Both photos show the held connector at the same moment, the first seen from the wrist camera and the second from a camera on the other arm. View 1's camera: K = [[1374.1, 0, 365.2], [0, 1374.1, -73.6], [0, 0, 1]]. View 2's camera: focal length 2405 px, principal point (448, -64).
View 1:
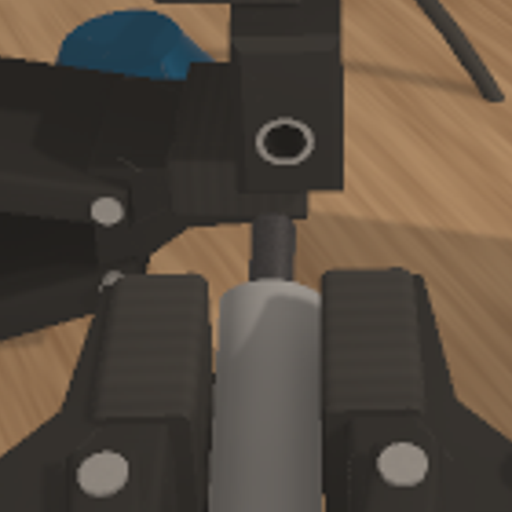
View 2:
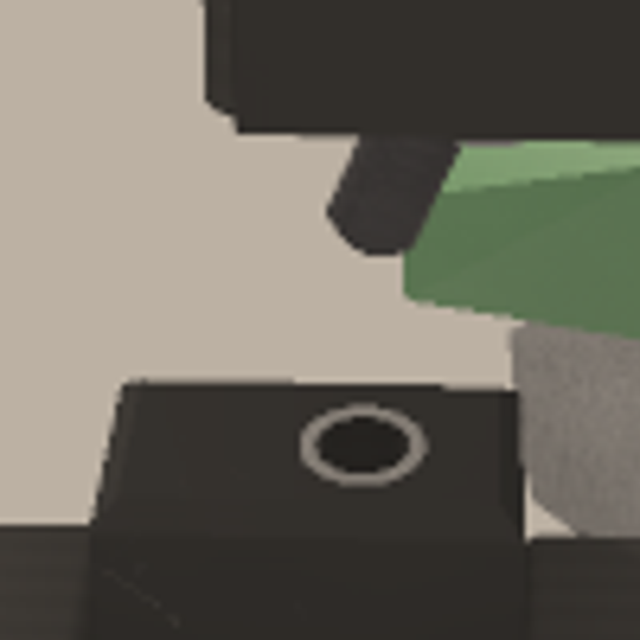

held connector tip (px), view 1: (273, 220)
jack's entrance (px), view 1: (285, 142)
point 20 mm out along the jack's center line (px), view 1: (282, 242)
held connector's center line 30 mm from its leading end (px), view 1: (266, 466)
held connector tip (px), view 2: (366, 235)
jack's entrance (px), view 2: (362, 445)
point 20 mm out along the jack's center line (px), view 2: (364, 158)
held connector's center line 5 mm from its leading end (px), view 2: (398, 166)
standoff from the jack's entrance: 16 mm
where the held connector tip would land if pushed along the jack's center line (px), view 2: (364, 457)
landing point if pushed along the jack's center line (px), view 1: (276, 143)

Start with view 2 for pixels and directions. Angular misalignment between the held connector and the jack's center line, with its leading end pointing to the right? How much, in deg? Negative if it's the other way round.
-21

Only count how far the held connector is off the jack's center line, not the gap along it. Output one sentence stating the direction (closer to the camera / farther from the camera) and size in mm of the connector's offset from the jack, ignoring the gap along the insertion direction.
The connector is 1 mm closer to the camera.
